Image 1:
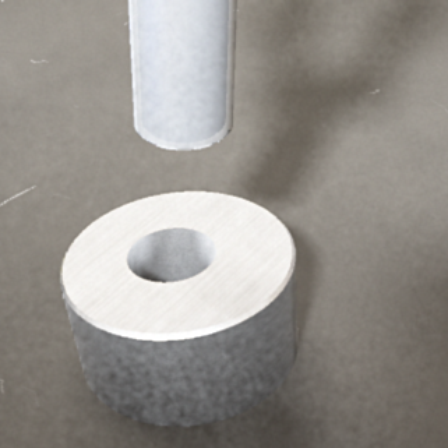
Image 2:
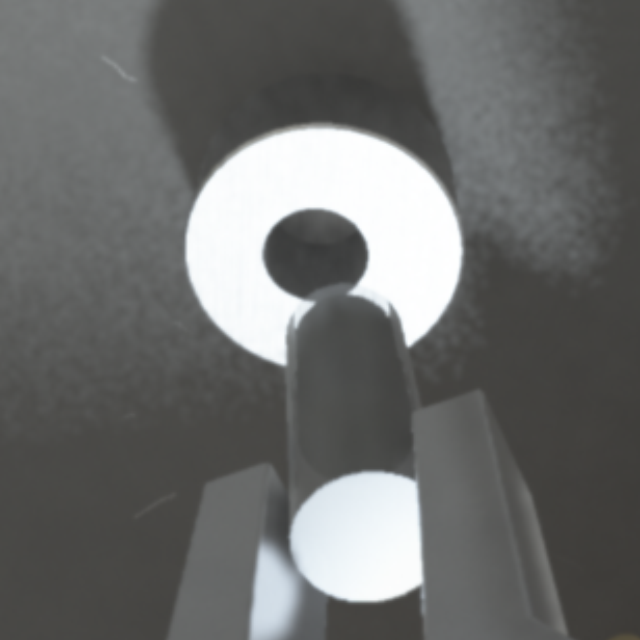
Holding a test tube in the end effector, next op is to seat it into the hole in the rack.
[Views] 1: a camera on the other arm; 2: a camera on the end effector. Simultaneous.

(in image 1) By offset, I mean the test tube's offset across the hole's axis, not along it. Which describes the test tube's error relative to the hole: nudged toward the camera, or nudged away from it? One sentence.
It's nudged toward the camera.
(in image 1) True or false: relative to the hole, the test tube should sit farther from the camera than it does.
True
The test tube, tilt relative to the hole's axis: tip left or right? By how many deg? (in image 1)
Left, 6 degrees
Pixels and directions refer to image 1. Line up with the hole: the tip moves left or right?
Left
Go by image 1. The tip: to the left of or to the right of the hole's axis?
Right
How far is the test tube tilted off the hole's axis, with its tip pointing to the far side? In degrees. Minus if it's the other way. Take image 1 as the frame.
0
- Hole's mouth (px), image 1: (171, 254)
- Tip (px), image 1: (183, 127)
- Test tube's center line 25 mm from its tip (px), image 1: (183, 7)
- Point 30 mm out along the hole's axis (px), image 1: (154, 141)
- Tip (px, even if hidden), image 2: (344, 334)
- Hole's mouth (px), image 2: (315, 255)
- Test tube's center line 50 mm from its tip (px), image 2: (366, 514)
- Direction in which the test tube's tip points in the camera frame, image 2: [-0.08, -0.41, 0.91]
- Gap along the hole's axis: 0.0332 m
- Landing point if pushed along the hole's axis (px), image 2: (347, 243)
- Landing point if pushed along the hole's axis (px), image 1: (199, 254)
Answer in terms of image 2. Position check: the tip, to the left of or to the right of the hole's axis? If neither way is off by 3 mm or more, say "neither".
Right
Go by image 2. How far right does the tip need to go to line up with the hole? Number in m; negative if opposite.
-0.0061
